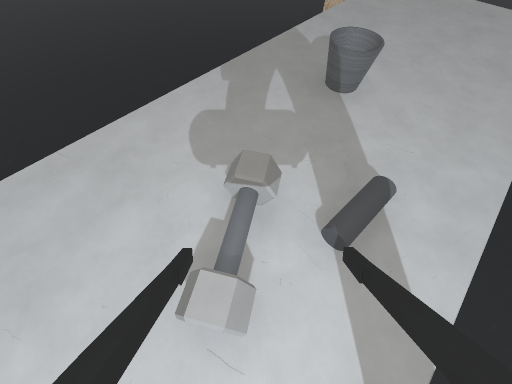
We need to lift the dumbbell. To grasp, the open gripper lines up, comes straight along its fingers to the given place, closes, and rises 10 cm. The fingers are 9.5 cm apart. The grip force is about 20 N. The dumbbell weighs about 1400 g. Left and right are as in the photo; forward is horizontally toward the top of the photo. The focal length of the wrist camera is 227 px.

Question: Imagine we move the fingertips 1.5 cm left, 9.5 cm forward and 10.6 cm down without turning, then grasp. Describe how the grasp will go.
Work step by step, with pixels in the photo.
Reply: Open fingertips: (211, 204) and (287, 203)
Their height above the table: 1.2 cm
Way in: clear.
The fingers overlap it by 4.5 cm from their tips.
Width at the pads: 4.2 cm
Once gripped, the pads press on it about 10° from head-on.
Weight: about 1400 g
Center of mass: (237, 230)
That's more twist than the pads can resist.
Answer: It swings in the fingers, since they grip too far from its center of mass.
